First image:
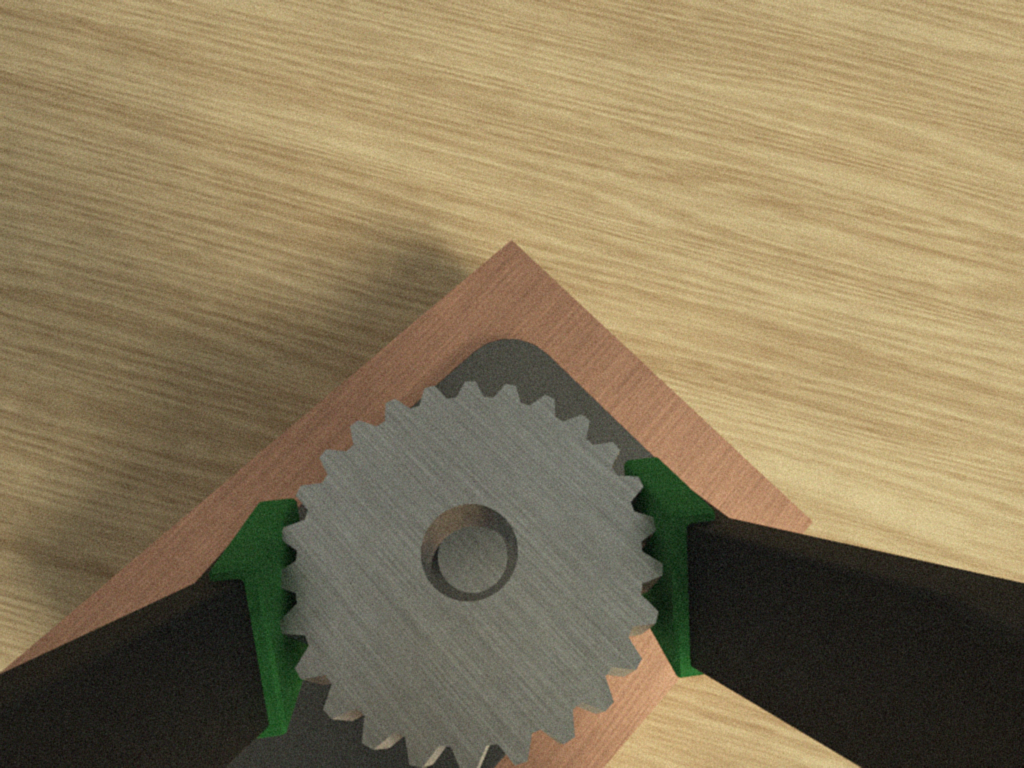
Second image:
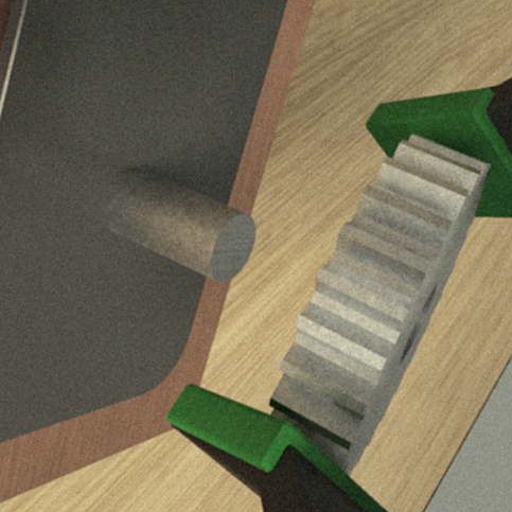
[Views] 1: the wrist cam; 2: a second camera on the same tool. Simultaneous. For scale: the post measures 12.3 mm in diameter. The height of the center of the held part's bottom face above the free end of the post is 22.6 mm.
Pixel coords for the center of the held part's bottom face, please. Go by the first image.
[474, 569]

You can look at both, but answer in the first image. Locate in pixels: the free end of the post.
[472, 556]

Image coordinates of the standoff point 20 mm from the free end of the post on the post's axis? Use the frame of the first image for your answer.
[472, 548]

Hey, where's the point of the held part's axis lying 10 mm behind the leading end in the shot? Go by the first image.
[469, 552]

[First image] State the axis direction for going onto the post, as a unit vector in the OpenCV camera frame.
[-0.05, 0.30, 0.95]

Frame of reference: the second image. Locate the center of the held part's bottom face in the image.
[350, 290]

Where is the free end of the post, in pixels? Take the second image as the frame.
[234, 248]

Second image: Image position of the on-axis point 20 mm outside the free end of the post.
[337, 294]

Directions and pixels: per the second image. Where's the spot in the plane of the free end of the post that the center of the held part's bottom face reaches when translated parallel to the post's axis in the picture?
[229, 237]

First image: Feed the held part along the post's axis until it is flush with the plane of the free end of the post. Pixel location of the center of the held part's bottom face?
[474, 574]

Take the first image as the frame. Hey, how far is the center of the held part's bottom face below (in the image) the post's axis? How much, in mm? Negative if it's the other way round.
3.1

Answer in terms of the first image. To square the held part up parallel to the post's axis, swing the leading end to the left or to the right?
left

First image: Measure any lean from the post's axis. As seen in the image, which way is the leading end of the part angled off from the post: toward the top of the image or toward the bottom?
bottom

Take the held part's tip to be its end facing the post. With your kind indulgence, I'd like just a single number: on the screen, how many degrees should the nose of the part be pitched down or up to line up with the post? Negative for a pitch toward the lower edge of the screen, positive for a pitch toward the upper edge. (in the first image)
+10.1°

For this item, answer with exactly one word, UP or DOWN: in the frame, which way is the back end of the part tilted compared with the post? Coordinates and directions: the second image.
DOWN

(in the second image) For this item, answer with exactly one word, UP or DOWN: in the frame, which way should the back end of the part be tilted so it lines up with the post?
UP

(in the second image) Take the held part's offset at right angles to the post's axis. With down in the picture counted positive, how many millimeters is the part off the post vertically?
-1.3 mm

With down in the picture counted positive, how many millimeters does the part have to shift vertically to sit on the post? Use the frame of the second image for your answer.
1.3 mm
